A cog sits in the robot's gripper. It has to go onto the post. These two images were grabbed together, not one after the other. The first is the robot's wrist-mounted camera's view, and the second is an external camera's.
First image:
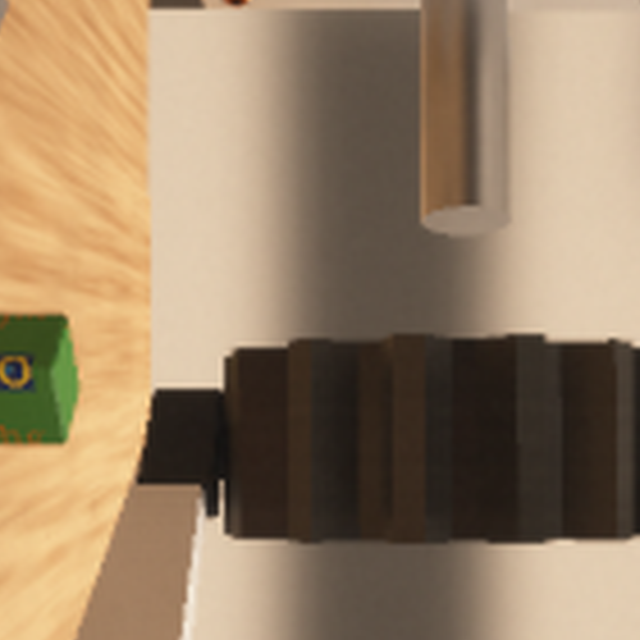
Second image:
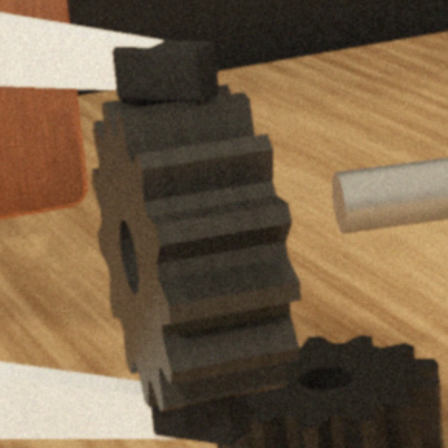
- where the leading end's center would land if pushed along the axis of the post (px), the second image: (343, 223)
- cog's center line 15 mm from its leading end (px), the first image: (441, 474)
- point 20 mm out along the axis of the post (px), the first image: (467, 375)
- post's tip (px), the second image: (338, 203)
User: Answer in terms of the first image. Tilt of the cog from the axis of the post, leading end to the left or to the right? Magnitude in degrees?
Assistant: 0.2 degrees right
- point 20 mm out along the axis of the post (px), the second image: (230, 217)
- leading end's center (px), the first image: (440, 356)
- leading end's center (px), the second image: (251, 236)
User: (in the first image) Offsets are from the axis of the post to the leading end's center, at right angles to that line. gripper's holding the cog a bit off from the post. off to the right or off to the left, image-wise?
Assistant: to the left
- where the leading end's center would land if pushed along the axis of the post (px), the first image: (439, 227)
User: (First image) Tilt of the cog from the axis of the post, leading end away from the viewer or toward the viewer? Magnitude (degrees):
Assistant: 7.2 degrees toward
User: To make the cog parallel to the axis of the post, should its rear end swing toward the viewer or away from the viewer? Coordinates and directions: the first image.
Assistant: toward
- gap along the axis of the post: 17.0 mm
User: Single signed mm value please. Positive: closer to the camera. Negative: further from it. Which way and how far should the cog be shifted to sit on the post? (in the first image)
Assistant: 2.3
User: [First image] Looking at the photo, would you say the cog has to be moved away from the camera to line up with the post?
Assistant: No
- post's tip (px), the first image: (466, 221)
